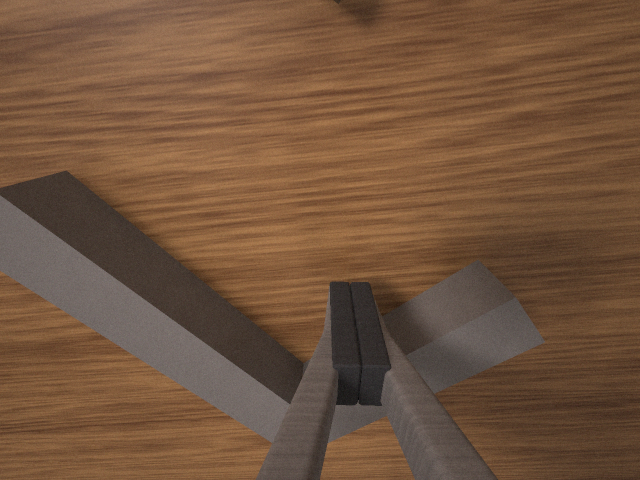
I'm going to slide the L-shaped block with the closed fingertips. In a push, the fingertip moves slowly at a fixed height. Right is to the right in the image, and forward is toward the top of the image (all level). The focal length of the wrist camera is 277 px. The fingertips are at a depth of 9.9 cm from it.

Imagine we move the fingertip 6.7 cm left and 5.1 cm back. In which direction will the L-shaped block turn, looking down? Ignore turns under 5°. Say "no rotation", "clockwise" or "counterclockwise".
no rotation
